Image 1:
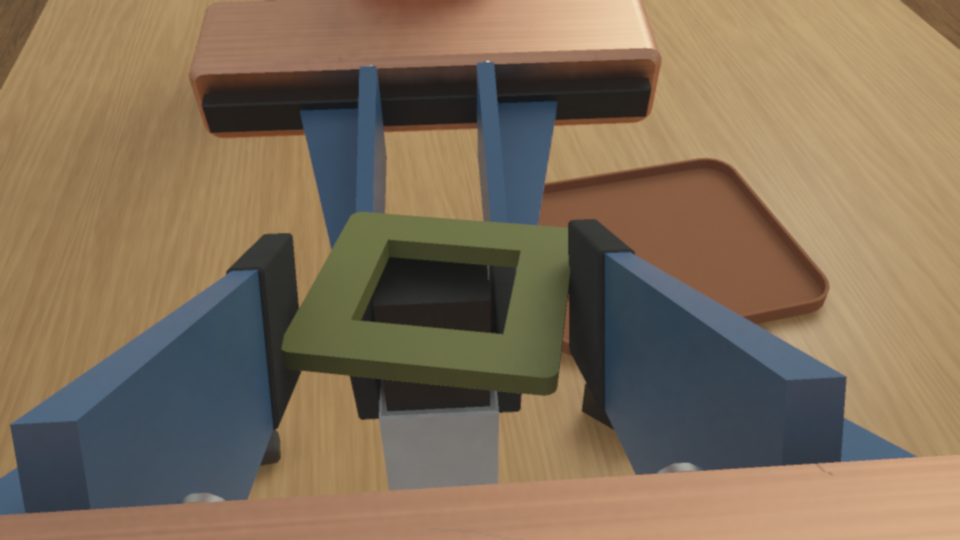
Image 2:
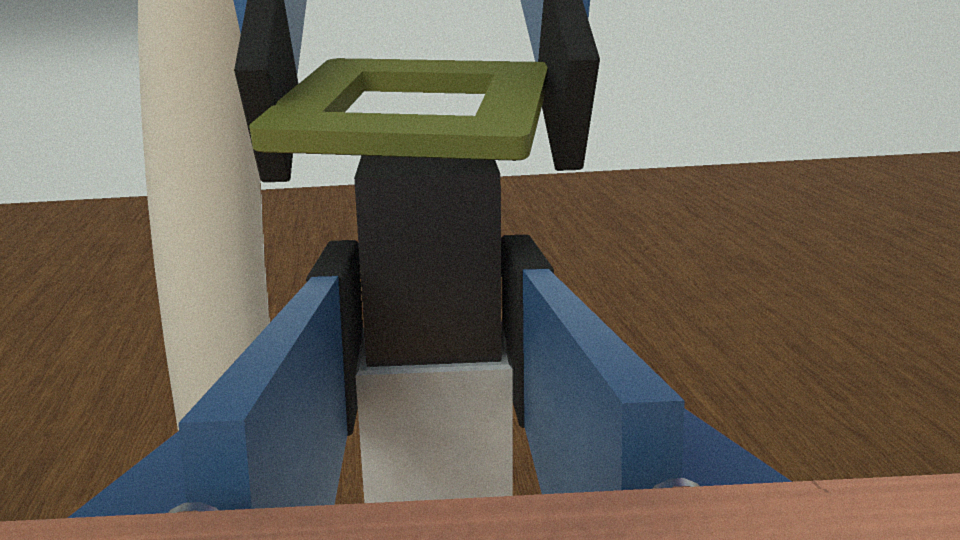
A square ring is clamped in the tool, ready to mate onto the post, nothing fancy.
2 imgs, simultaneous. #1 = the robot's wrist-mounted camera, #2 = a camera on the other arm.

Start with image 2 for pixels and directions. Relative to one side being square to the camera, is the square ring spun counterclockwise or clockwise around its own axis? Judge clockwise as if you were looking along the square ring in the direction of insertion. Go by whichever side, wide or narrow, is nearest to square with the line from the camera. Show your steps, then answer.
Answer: Across its leading end, its midline runs from (295, 110) to (539, 116)
Square to the camera, that would run from (288, 118) to (538, 107)
So it's rolled about 13° clockwise
=> clockwise

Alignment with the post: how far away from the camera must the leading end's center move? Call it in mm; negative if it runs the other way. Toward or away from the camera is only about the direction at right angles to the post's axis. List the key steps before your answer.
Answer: Image 2: leading end at (415, 113), post at (427, 160)
Image 1: leading end at (441, 301), post at (431, 264)
Let g be the gap along the axis, d the offset away from image 2's camera, and s the offset to the right in image 2
s ≈ -1.8 mm
In image 2 it looks 8.7 mm out along the axis: 0.98 g + 0.21 d = 8.7
In image 1 it looks -7.0 mm out along the axis: 0.75 g - 0.66 d + 0.01 s = -7.0
Solving: g = 5.3 mm, d = 16.6 mm
=> -16.6

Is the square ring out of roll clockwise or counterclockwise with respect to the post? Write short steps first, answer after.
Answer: Across its leading end, its midline runs from (295, 110) to (539, 116)
Matched to the post, that would run from (289, 117) to (539, 108)
So it's rolled about 12° clockwise
=> clockwise

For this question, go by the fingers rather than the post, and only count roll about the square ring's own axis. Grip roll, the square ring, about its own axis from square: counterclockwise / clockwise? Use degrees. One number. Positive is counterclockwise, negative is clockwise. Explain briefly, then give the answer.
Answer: Across its leading end, its midline runs from (295, 110) to (539, 116)
Square in the fingers, that would run from (289, 118) to (538, 107)
So it's rolled about 13° clockwise
=> -13

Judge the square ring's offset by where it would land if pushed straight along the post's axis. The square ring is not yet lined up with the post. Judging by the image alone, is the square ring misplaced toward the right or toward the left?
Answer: Toward the left

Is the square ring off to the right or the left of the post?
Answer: It's off to the left.

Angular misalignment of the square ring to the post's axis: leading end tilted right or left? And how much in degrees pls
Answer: 1 degree right

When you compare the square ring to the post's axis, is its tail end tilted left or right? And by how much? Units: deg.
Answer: 1 degree left

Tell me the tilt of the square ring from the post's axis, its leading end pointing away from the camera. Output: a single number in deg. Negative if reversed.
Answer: 8

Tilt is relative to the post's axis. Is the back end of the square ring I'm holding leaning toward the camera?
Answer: Yes.
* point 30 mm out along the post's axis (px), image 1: (423, 141)
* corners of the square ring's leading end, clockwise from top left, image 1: (355, 227), (573, 245), (556, 398), (278, 369)
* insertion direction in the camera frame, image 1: [0.01, 0.74, 0.67]
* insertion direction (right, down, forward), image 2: [0.01, 0.94, 0.34]
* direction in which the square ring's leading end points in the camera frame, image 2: [0.02, 0.88, 0.47]
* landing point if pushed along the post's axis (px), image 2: (416, 141)
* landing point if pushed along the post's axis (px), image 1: (442, 321)
